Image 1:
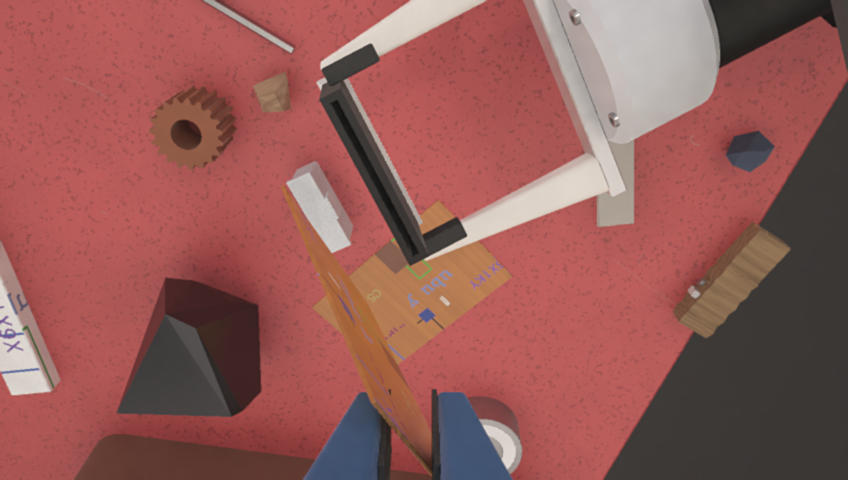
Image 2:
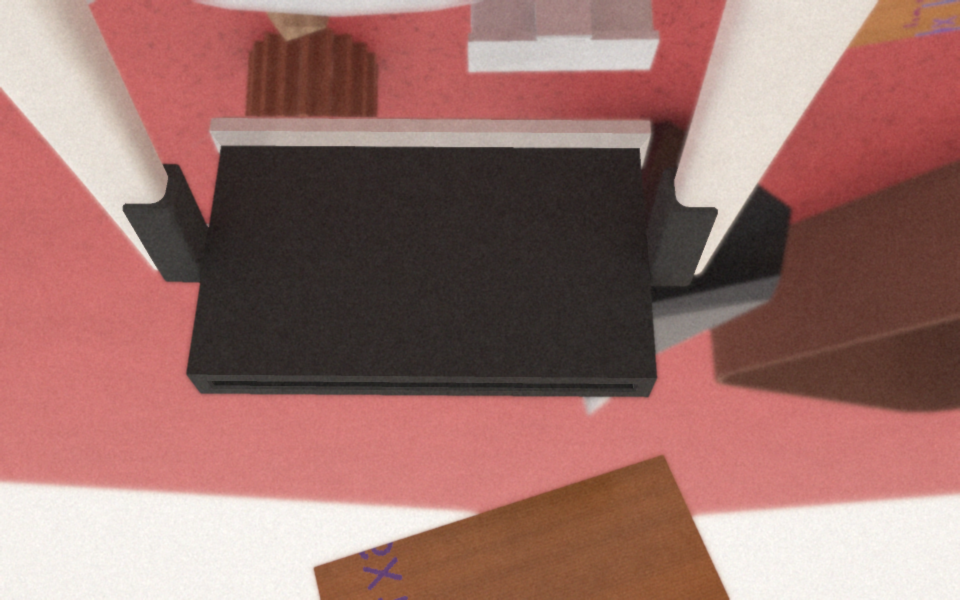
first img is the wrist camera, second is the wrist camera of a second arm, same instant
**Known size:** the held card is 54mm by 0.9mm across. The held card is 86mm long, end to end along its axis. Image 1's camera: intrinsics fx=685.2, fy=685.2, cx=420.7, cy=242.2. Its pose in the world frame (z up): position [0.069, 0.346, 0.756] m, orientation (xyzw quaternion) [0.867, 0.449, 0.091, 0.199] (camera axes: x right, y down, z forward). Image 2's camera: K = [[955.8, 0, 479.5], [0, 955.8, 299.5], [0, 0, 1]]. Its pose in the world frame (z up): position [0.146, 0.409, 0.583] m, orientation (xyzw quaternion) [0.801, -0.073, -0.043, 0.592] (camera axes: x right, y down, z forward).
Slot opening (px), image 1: (376, 181)
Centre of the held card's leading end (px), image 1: (328, 250)
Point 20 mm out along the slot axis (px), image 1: (380, 199)
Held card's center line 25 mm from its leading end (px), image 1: (350, 298)
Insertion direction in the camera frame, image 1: [-0.11, -0.34, 0.93]
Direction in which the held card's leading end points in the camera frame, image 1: [-0.35, -0.52, 0.78]
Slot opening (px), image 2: (422, 386)
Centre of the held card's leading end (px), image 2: (492, 509)
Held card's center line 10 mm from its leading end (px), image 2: (514, 573)
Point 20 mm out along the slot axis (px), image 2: (417, 540)
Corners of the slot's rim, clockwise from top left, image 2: (211, 381), (633, 385), (631, 391), (215, 387)
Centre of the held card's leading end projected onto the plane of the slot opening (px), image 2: (492, 439)
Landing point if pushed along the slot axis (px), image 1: (328, 238)
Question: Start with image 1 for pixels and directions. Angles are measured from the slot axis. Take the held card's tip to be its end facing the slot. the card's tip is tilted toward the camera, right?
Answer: yes
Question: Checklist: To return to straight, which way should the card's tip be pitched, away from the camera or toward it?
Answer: The tip should be pitched 14° away from the camera.
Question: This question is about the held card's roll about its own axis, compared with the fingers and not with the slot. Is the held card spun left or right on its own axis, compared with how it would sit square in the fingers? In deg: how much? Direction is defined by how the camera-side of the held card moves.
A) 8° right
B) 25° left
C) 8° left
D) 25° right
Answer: B
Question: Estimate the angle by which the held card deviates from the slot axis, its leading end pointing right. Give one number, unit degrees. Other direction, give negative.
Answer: -14
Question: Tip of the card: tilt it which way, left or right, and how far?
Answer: 14° to the right
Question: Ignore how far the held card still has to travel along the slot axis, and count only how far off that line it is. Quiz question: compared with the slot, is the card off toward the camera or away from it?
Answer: Away from it
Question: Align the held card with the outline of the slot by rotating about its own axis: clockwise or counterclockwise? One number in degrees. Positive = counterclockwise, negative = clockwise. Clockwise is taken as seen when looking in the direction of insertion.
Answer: -2
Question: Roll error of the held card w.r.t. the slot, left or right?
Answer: Left
